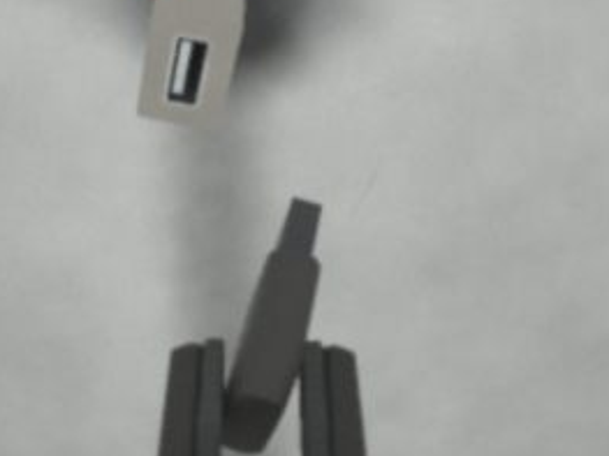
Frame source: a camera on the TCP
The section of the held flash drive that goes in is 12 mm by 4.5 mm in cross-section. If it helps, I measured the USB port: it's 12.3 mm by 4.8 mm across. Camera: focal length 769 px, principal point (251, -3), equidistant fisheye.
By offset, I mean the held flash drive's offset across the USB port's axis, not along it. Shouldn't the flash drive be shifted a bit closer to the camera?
Yes
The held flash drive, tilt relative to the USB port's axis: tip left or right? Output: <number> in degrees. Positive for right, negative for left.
11
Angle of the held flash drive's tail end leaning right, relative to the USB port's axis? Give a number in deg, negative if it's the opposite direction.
-11
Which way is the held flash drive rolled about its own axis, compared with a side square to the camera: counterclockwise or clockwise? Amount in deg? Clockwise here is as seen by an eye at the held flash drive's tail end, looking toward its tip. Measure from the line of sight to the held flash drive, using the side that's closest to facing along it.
clockwise, 5°
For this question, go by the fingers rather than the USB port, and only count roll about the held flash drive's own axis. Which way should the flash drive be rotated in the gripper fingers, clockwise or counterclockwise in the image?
Counterclockwise
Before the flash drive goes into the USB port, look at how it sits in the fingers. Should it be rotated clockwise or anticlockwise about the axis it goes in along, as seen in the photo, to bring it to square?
It should be rotated anticlockwise.
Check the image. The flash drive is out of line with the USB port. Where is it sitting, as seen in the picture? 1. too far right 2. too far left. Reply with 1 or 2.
1
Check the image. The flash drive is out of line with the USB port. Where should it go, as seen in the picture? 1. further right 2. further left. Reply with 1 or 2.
2
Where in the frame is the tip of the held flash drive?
(298, 226)
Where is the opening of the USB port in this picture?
(186, 72)
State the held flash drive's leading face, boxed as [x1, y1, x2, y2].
[274, 195, 323, 255]
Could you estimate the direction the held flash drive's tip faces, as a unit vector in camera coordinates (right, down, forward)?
[0.21, -0.49, 0.85]
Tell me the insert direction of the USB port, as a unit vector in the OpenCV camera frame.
[0.02, -0.50, 0.87]
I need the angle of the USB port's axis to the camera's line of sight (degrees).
36°
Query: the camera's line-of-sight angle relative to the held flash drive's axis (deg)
47°
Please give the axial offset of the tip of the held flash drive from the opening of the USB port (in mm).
16.9 mm
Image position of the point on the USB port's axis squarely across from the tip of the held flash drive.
(175, 145)
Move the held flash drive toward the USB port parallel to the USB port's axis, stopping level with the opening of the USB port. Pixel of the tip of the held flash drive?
(295, 151)
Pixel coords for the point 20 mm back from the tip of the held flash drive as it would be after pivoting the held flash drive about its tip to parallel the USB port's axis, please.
(301, 337)
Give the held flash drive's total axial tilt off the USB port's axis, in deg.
11°
